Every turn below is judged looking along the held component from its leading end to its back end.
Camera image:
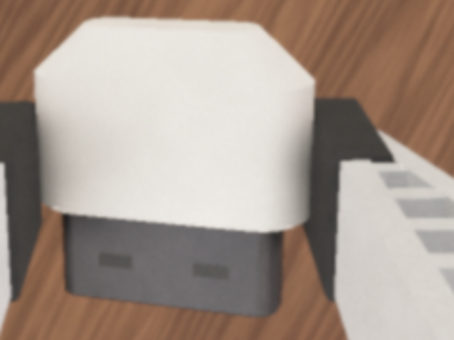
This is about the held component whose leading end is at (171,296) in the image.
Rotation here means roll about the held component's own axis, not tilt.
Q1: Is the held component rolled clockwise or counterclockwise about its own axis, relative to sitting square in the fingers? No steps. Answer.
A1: counterclockwise
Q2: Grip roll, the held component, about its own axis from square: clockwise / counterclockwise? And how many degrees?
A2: 17.0° counterclockwise
